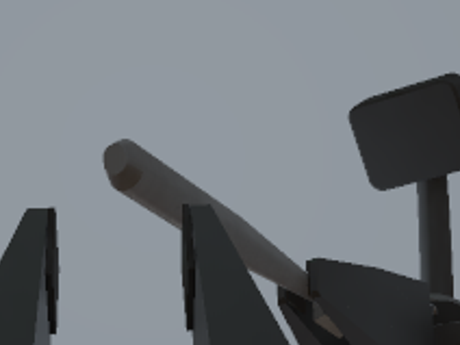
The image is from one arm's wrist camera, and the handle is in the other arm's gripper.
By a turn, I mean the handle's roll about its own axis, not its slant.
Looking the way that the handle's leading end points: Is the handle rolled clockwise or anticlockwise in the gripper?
Clockwise
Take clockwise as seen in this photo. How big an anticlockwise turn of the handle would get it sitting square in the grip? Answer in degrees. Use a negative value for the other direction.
-20
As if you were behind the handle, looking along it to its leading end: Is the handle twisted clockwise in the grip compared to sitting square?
Yes
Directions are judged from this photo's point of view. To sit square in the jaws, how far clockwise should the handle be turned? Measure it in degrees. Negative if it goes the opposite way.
20
